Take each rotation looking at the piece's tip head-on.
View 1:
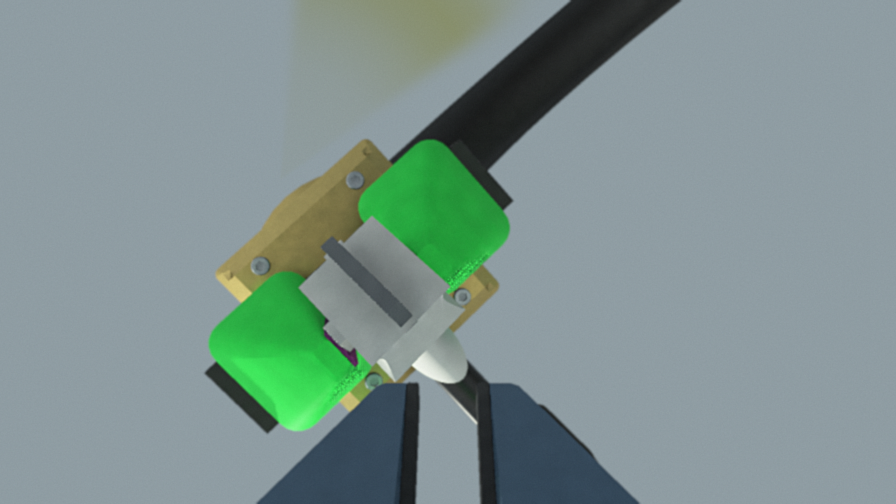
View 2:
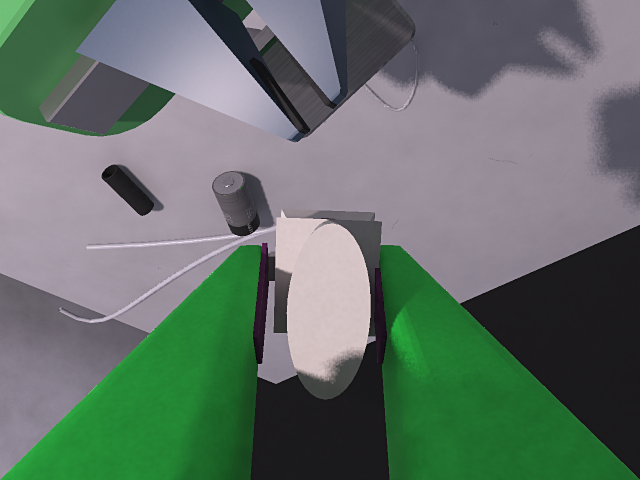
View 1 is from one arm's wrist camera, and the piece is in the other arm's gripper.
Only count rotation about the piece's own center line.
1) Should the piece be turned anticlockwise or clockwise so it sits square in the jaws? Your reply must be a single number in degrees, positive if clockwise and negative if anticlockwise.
+2.2

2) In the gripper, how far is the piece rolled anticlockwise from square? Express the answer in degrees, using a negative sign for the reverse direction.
+2.2
